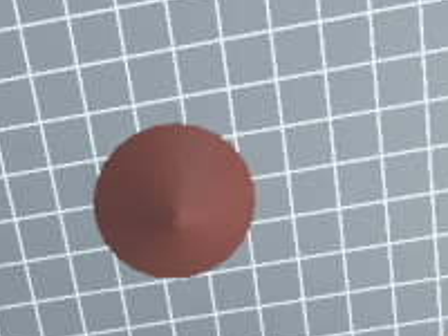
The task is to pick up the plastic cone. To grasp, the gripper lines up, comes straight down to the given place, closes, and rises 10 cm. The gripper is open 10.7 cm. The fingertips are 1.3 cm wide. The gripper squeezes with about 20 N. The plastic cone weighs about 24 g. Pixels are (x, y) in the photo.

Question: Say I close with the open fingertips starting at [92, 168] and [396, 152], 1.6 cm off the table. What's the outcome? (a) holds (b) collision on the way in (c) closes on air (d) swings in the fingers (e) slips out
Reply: c
